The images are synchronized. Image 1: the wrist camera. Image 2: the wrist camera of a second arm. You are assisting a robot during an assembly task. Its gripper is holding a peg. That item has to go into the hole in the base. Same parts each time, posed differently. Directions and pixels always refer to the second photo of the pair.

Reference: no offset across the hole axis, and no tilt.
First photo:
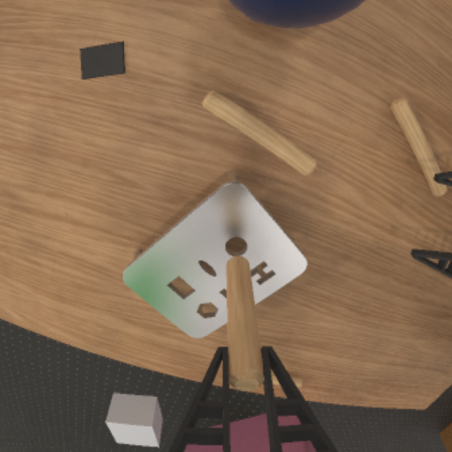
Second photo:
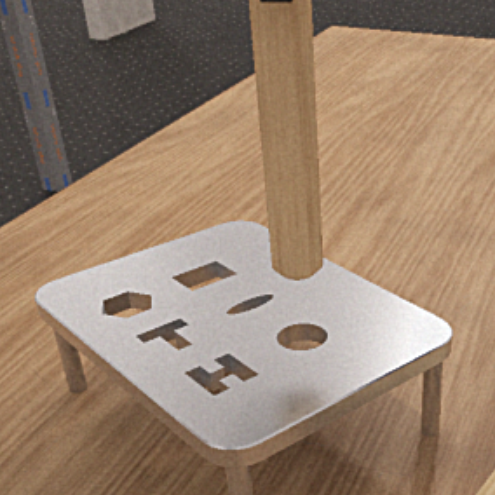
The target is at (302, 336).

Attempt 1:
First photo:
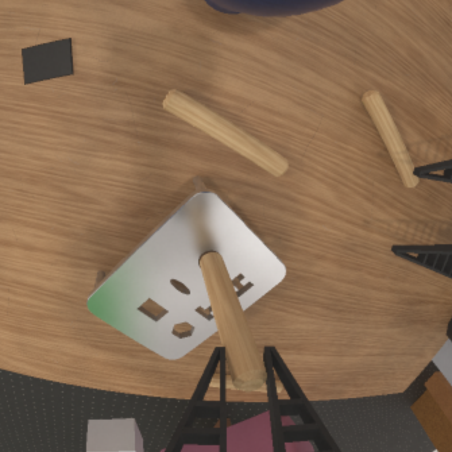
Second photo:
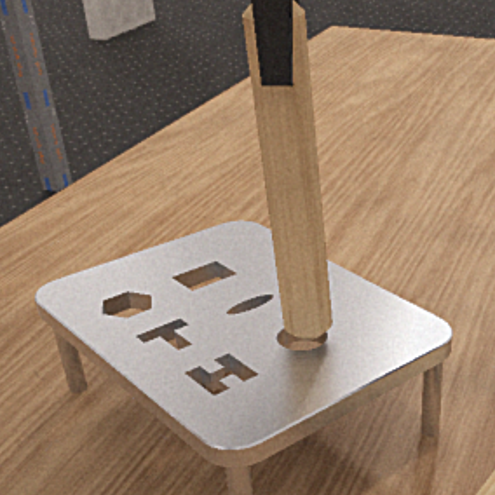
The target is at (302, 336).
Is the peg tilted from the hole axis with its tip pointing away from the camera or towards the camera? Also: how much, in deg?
away, 1°
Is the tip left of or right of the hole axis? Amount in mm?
right, 1.7 mm
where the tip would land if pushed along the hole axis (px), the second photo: (309, 336)
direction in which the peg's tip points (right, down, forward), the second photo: [0.03, 0.79, 0.61]

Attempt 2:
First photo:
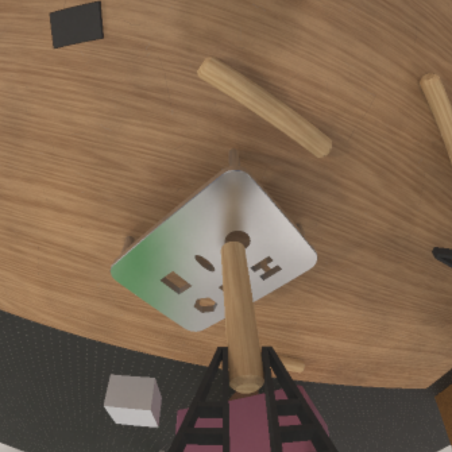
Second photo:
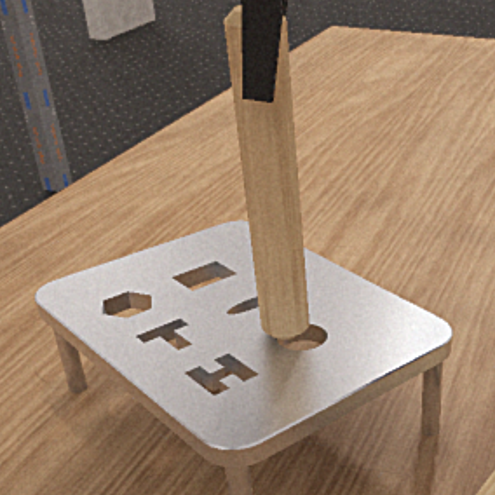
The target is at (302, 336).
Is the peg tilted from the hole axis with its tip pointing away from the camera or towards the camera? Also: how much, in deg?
away, 2°
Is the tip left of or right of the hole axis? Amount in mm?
left, 3.8 mm
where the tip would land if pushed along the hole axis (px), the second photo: (286, 331)
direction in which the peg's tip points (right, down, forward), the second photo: [0.00, 0.78, 0.62]

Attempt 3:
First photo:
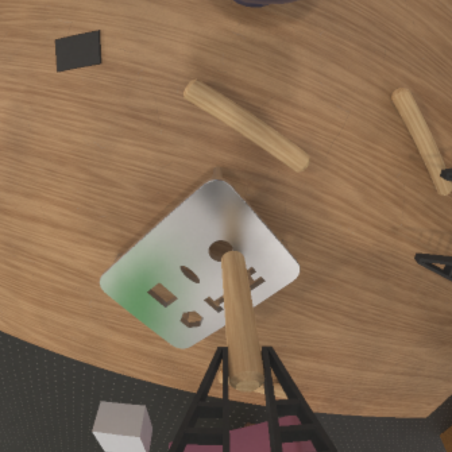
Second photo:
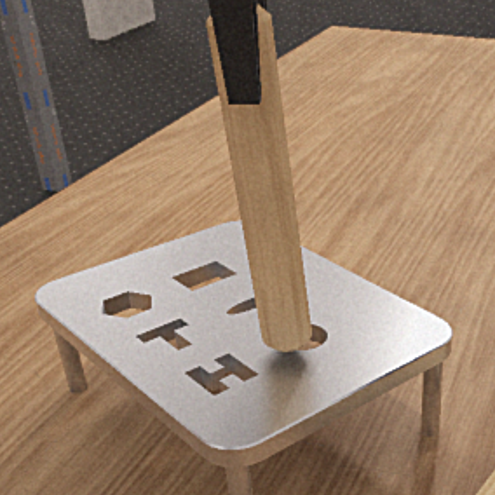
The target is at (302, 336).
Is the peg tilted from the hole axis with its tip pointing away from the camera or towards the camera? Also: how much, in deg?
away, 2°
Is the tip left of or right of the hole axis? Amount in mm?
left, 3.4 mm
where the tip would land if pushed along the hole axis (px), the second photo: (288, 350)
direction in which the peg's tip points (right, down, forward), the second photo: [0.04, 0.78, 0.62]

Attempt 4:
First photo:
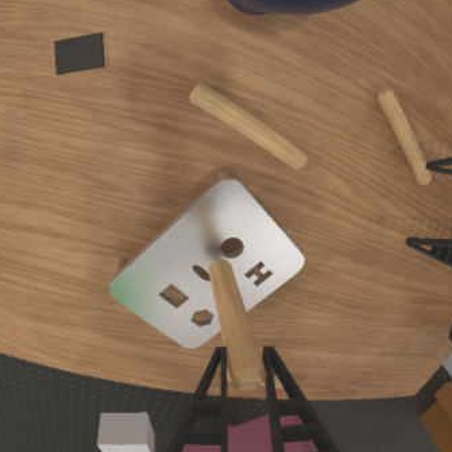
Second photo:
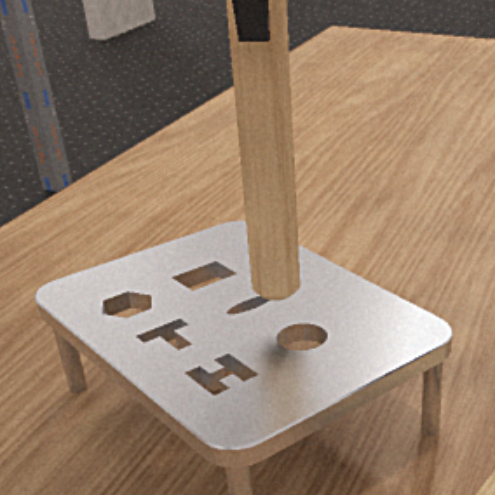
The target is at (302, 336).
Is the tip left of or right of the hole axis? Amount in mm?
left, 5.3 mm
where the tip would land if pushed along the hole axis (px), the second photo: (279, 320)
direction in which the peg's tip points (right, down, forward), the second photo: [-0.02, 0.81, 0.59]

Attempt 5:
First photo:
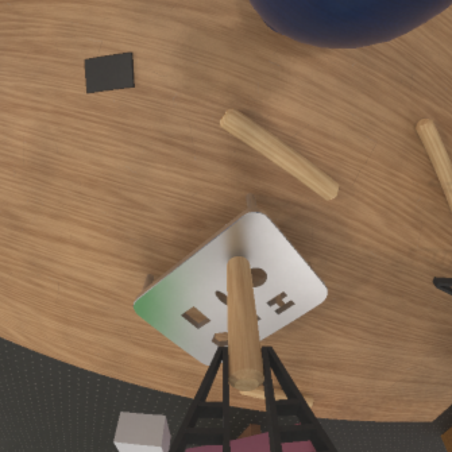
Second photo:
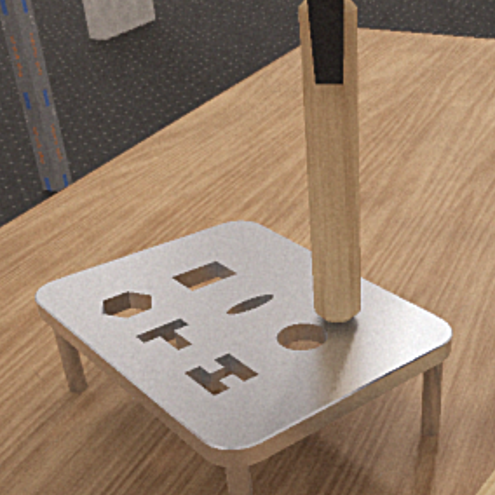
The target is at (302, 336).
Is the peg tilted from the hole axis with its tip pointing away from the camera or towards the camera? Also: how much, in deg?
0°
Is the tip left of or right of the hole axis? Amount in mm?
right, 8.9 mm
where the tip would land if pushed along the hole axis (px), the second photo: (337, 316)
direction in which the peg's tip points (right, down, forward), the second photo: [-0.01, 0.81, 0.58]
